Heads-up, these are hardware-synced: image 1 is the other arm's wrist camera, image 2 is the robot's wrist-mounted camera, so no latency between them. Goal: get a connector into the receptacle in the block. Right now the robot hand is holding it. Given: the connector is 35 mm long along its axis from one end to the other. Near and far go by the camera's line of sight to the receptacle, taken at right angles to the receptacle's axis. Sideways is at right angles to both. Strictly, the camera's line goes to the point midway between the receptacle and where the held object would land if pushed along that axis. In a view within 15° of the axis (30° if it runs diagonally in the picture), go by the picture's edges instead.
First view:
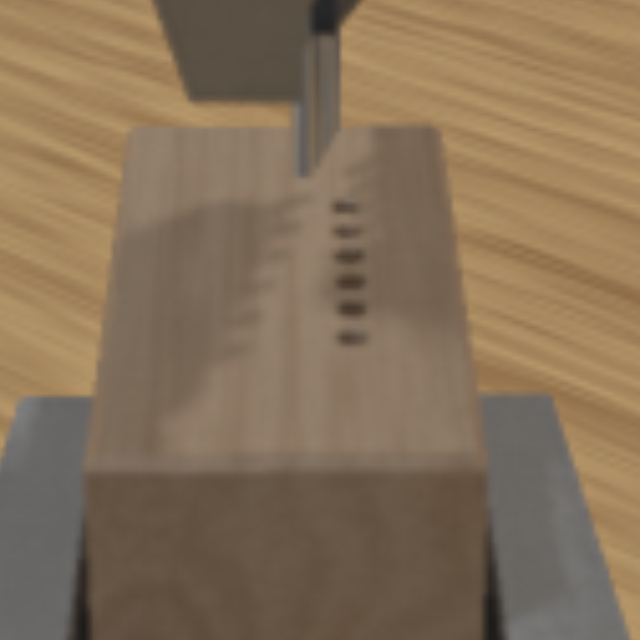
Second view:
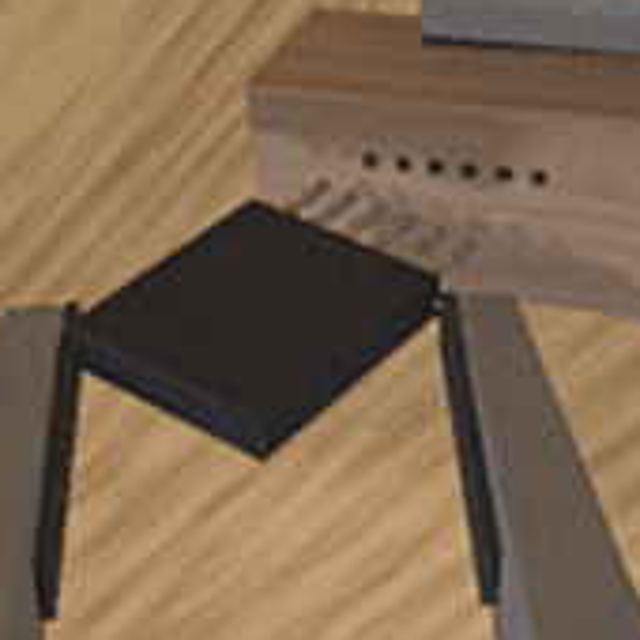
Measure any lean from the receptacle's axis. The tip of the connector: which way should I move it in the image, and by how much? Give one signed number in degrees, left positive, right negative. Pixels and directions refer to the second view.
13.2°
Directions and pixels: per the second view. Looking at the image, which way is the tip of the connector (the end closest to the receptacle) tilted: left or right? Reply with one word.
right
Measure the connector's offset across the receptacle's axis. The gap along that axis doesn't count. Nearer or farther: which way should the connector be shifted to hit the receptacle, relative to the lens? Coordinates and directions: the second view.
Nearer
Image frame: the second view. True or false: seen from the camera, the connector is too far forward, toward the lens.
False
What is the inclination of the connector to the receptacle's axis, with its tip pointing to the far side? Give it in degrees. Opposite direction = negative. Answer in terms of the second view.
-8.9
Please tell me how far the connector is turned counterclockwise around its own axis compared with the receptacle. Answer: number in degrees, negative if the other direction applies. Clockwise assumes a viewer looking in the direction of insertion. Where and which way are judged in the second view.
-6.2
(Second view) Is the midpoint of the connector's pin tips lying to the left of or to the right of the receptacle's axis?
left
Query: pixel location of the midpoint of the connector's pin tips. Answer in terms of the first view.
[316, 153]
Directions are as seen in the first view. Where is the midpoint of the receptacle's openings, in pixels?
[349, 267]
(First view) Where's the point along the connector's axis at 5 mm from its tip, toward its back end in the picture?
[316, 73]
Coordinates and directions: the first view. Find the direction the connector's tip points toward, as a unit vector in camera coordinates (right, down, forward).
[0.00, 0.98, 0.22]
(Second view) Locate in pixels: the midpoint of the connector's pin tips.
[396, 213]
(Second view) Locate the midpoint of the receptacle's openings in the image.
[452, 170]
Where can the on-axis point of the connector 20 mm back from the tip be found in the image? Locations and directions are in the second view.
[269, 310]
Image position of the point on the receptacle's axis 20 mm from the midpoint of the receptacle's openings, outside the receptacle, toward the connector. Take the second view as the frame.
[384, 273]
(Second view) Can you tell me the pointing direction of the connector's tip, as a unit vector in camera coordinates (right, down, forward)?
[0.61, -0.43, 0.66]
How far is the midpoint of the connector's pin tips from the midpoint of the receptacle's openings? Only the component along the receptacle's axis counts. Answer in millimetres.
6.1 mm
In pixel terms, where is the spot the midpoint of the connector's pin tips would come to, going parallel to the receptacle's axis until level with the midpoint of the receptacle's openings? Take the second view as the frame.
[417, 184]
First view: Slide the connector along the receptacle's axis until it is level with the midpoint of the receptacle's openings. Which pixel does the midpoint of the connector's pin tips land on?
[316, 240]
